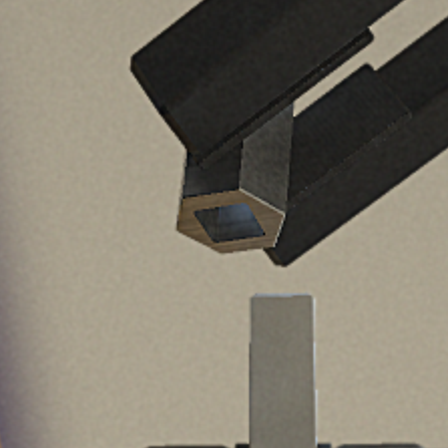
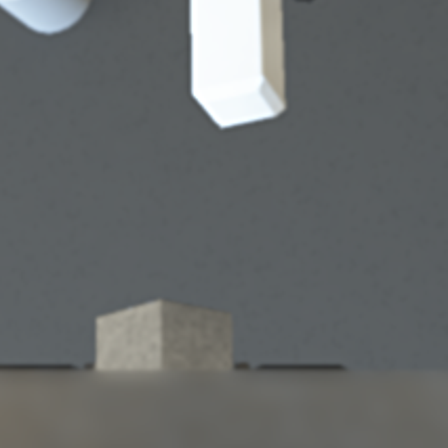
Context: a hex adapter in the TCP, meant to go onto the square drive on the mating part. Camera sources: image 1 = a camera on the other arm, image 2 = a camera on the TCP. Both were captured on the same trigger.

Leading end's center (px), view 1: [229, 223]
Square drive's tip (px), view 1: [281, 306]
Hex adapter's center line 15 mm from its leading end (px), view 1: [236, 151]
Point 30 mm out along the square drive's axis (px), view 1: [280, 146]
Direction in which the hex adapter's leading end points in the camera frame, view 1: [-0.07, 0.93, -0.37]
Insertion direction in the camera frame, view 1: [0.00, 0.92, -0.39]
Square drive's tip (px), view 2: [240, 108]
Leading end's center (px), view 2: [166, 328]
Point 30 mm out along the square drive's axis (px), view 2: [245, 328]
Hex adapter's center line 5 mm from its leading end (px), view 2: [166, 363]
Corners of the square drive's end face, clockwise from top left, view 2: [200, 101], [259, 88], [278, 116], [222, 127]
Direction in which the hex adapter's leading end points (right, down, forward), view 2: [0.01, -0.94, 0.34]
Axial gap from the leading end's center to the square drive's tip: 25.5 mm
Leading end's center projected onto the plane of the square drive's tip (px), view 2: [165, 157]
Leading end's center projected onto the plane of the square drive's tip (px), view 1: [228, 353]
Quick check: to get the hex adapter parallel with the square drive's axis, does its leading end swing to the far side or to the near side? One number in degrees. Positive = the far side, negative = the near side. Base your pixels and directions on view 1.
-2
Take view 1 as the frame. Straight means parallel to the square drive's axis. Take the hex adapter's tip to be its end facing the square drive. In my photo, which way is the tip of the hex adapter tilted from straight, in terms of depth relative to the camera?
Away from the camera
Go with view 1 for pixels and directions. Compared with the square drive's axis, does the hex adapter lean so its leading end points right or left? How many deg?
Left, 4°
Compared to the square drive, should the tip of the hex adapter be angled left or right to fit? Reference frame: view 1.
Right.
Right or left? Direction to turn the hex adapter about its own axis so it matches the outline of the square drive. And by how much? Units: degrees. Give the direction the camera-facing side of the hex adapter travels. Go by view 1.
Right, 19°
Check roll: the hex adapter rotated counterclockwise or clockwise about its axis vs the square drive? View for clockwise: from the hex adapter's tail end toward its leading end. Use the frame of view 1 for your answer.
Clockwise
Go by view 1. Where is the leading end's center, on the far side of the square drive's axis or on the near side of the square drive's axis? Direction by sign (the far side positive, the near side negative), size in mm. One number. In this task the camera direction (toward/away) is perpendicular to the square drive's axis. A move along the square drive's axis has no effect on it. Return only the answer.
14.5
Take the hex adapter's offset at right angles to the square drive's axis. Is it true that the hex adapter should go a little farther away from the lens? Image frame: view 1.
No
